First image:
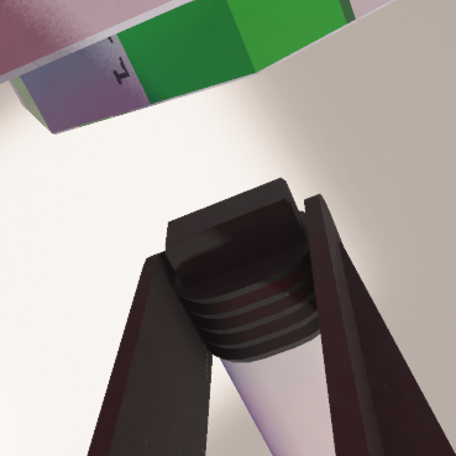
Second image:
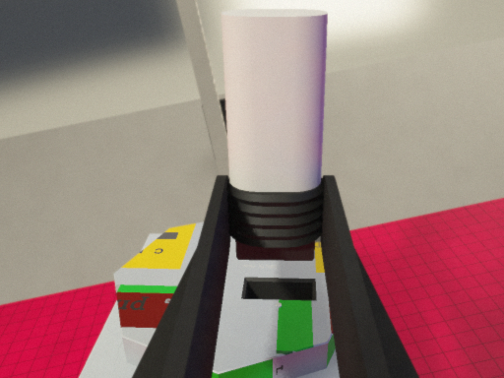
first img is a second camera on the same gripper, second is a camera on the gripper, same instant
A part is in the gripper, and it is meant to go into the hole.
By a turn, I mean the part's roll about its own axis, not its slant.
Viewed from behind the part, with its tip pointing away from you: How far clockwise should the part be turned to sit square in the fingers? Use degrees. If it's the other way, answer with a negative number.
-2
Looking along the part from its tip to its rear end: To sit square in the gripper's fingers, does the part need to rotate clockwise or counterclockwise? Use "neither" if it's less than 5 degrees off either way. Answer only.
neither
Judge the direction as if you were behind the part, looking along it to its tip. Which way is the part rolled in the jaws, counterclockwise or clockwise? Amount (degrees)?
Clockwise, 2 degrees
